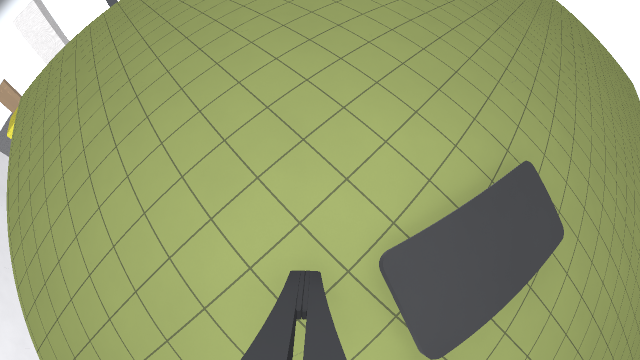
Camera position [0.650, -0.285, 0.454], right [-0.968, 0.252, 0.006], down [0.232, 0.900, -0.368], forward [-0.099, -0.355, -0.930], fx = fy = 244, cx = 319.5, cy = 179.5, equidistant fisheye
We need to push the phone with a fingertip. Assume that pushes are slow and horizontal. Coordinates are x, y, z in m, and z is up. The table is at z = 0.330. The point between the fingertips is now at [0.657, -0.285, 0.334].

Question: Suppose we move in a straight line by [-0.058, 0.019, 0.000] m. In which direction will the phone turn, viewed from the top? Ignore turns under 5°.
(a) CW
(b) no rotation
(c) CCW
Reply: b

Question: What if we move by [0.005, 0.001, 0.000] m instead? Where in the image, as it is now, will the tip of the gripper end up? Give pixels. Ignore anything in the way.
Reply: [295, 279]

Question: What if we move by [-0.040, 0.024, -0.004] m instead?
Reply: [394, 296]

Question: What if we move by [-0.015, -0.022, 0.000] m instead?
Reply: [324, 224]
